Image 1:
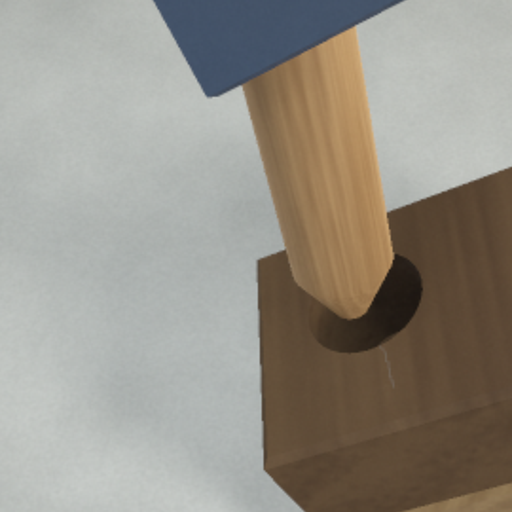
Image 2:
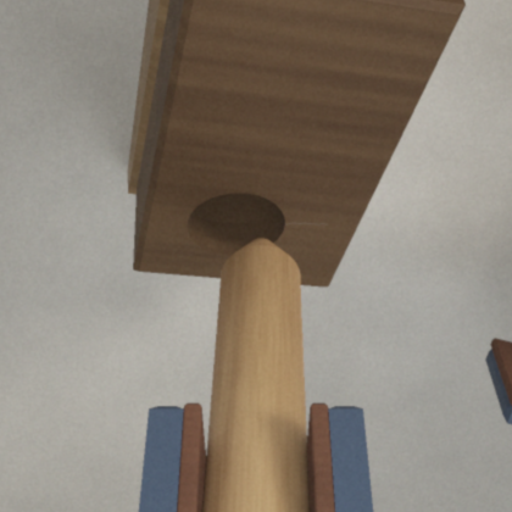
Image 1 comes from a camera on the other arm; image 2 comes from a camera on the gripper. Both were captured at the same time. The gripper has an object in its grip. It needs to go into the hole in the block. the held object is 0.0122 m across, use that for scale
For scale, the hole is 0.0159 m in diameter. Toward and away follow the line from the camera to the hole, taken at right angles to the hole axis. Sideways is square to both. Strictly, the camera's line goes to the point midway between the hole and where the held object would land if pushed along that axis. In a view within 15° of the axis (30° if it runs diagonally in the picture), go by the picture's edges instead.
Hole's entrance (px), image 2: (236, 225)
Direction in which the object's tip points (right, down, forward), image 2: [0.02, -0.56, 0.83]
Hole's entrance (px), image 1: (364, 301)
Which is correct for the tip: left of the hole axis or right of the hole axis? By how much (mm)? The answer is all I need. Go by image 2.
3.7 mm right
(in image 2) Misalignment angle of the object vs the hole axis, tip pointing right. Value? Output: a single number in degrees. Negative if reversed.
3.6
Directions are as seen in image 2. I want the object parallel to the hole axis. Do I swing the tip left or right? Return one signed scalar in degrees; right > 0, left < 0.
-3.6
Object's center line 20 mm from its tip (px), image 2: (259, 334)
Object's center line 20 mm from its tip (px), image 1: (323, 172)
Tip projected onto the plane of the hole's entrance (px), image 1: (364, 325)
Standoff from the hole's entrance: 4.0 mm
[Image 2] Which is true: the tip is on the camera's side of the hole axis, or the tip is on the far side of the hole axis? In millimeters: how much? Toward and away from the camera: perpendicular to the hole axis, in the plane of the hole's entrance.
1.3 mm to the far side
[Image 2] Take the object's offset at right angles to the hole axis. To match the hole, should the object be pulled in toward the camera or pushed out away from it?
Pulled in
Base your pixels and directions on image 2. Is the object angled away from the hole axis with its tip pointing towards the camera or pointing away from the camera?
Away
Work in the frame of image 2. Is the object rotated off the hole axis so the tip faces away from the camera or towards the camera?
Away
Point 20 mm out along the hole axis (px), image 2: (242, 330)
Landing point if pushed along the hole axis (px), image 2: (259, 229)
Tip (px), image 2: (261, 248)
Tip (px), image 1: (352, 307)
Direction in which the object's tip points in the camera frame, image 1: [0.18, 0.61, 0.77]
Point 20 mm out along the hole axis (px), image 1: (298, 197)
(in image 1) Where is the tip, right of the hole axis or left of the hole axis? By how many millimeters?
1.7 mm left
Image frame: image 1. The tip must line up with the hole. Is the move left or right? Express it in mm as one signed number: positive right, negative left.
1.7
